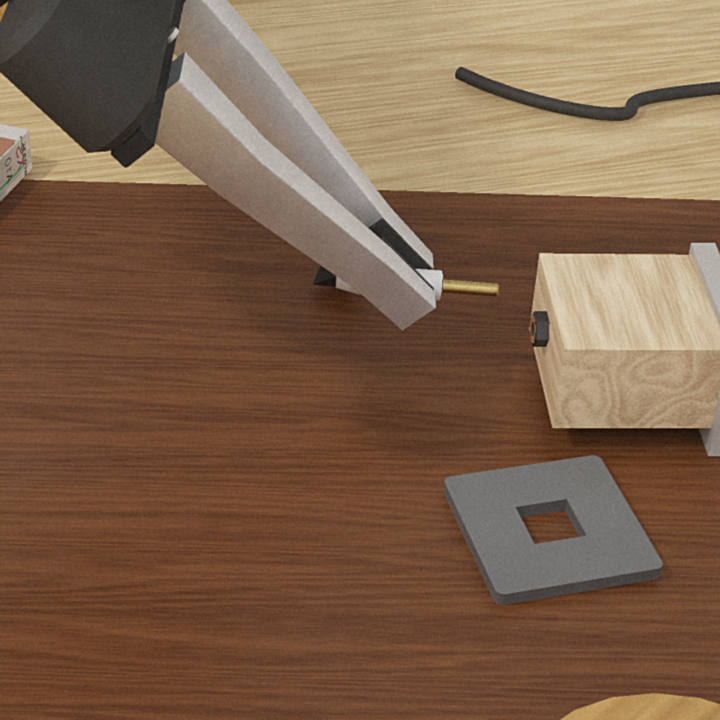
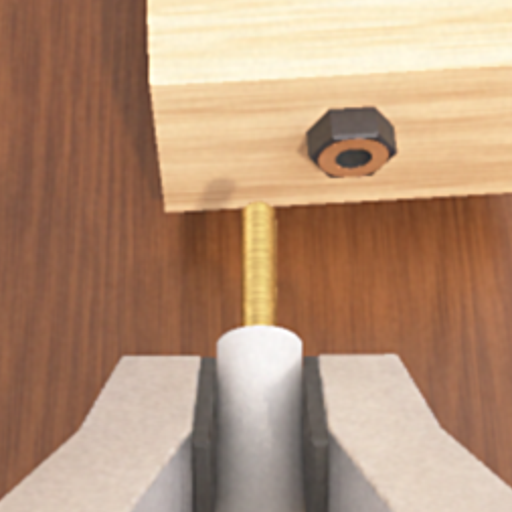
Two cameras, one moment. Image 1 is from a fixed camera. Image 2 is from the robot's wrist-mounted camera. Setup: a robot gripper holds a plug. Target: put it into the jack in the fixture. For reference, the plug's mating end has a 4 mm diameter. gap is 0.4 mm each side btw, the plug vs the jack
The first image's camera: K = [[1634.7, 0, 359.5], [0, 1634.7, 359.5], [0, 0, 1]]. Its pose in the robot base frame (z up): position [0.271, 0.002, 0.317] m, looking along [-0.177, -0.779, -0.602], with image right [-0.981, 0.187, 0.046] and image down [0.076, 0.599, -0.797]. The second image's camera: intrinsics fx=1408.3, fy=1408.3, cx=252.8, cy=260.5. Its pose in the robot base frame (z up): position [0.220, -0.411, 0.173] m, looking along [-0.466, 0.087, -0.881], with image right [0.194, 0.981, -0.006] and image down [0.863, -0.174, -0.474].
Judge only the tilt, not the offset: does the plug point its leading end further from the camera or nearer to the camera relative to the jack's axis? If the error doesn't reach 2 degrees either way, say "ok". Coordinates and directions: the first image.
ok
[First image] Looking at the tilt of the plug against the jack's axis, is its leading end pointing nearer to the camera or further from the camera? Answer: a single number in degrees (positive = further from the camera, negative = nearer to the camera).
-1
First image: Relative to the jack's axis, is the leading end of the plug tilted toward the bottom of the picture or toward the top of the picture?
down
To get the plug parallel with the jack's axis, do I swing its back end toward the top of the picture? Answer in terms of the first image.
no
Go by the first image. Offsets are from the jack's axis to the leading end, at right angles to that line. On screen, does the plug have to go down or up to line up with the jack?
Down
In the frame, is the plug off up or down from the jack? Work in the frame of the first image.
up
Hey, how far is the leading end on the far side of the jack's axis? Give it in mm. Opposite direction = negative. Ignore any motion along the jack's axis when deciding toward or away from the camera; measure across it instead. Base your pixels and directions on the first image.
6.7
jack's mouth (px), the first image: [532, 328]
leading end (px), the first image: [498, 290]
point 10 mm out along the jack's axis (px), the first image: [500, 328]
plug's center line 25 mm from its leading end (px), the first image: [417, 284]
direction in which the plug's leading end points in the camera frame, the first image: [1.00, 0.07, 0.05]
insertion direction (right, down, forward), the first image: [1.00, 0.00, 0.07]
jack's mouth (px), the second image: [353, 158]
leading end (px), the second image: [258, 207]
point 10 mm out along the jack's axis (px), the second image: [361, 228]
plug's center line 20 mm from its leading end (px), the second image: [259, 362]
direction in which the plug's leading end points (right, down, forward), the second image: [0.00, -0.86, 0.51]
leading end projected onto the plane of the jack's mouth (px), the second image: [253, 138]
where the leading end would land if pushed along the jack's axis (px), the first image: [529, 290]
